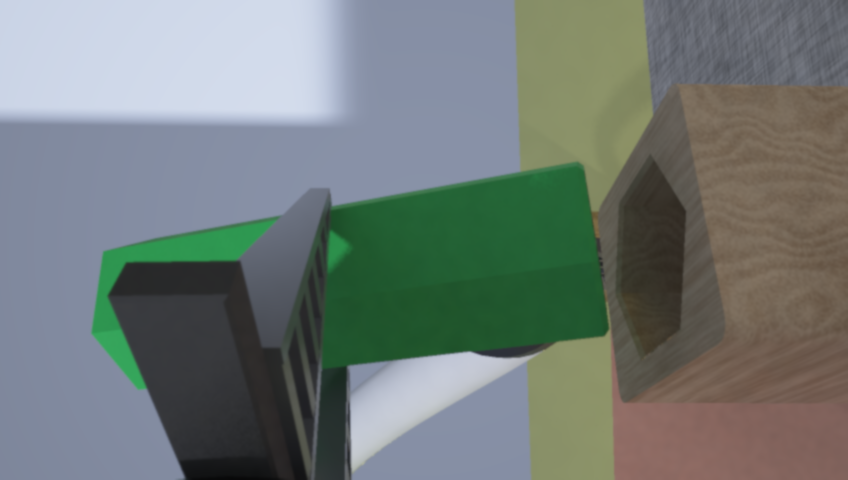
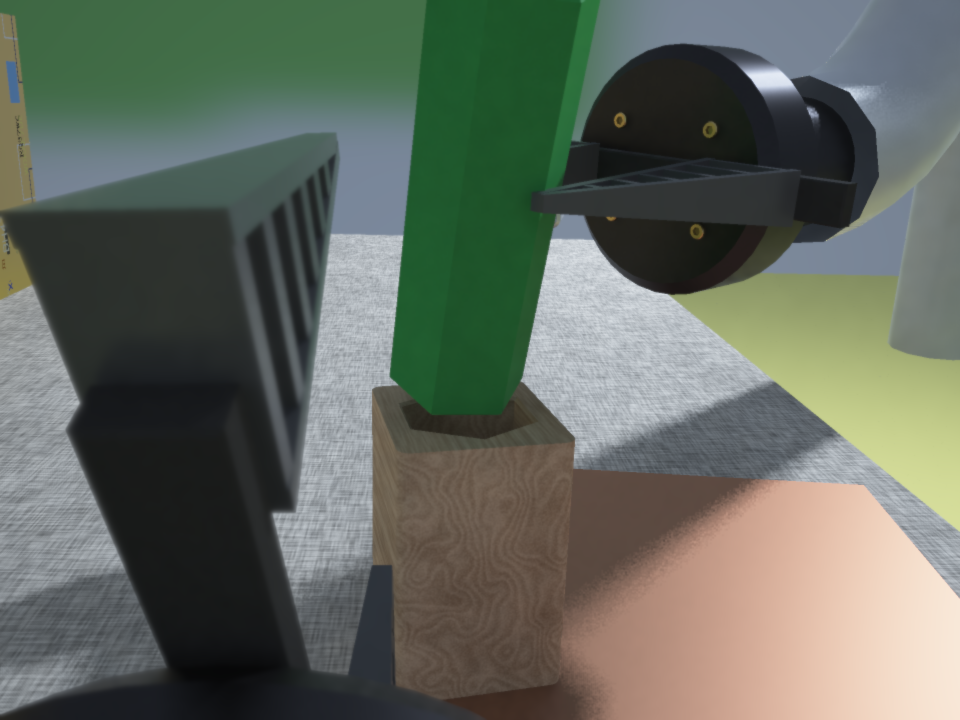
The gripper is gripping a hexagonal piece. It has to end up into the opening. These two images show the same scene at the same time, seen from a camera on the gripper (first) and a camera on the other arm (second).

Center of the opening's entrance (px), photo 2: (466, 412)
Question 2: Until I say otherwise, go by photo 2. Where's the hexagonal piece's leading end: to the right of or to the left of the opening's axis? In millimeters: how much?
Left, 3 mm
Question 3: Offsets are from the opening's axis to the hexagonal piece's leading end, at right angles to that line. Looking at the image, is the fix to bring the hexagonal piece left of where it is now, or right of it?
The fix is to bring it right.
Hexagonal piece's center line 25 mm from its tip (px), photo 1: (482, 260)
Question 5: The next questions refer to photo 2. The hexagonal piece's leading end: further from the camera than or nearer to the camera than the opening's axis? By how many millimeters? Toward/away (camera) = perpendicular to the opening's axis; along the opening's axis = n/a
Nearer, 1 mm
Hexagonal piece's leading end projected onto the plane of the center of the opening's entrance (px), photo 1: (643, 243)
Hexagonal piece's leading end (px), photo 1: (596, 243)
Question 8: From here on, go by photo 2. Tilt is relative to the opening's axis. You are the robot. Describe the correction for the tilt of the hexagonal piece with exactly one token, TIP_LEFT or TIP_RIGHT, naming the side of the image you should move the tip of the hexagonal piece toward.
TIP_RIGHT
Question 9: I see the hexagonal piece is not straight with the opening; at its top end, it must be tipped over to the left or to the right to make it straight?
It must be tipped to the left.
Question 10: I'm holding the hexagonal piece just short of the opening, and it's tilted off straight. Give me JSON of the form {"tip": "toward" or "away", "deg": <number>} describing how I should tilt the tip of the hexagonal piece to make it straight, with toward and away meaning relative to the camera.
{"tip": "toward", "deg": 18}
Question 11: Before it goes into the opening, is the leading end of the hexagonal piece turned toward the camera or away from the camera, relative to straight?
away
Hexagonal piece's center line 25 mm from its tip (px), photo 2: (467, 310)
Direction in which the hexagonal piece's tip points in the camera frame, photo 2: [-0.14, 0.81, 0.56]
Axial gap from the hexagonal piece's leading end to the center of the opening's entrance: 10 mm
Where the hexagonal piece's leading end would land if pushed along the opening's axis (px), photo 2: (455, 412)
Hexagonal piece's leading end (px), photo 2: (456, 380)
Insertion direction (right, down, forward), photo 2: [-0.03, 0.96, 0.29]
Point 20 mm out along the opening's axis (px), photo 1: (552, 258)
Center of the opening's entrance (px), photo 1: (645, 258)
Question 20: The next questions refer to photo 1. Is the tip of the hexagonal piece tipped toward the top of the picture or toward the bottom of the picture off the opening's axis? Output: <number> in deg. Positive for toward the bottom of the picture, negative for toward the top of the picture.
-9
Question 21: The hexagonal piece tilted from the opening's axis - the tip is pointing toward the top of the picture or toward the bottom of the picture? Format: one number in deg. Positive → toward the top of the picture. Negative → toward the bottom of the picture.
9
